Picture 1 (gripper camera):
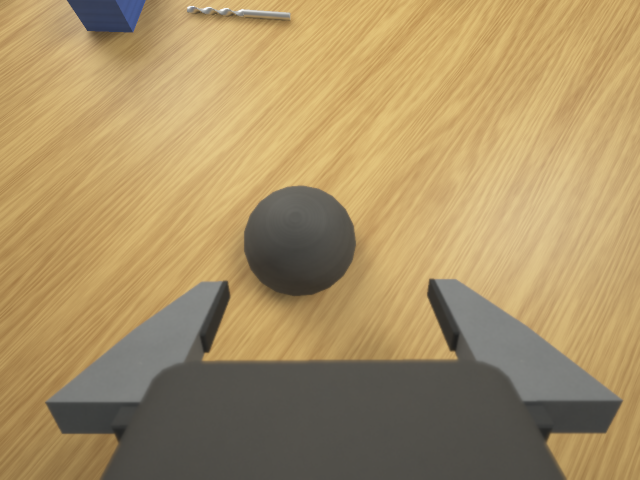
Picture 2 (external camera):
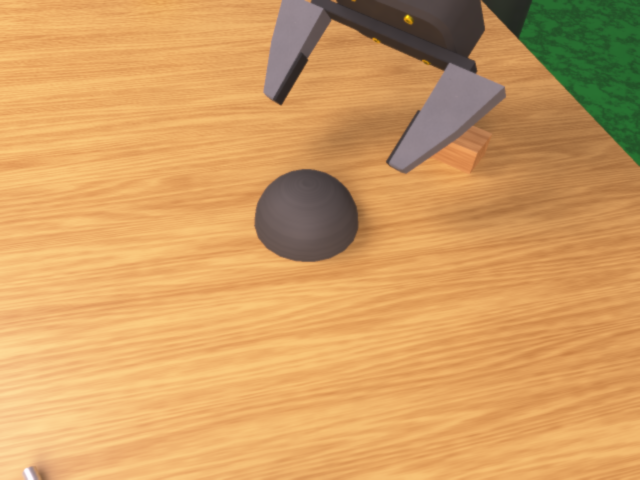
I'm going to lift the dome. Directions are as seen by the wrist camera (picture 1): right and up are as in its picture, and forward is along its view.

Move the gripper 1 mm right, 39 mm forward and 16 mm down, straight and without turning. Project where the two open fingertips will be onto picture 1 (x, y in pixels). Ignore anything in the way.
[251, 311] and [405, 309]

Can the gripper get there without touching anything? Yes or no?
No

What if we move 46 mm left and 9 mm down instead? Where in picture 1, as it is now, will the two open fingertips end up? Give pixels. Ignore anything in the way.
[109, 310] and [305, 309]

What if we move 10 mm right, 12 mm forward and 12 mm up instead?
[261, 256] and [443, 254]

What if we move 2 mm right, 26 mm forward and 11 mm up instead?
[249, 257] and [415, 255]

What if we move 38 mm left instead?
[132, 288] and [329, 286]

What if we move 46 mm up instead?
[229, 170] and [427, 167]
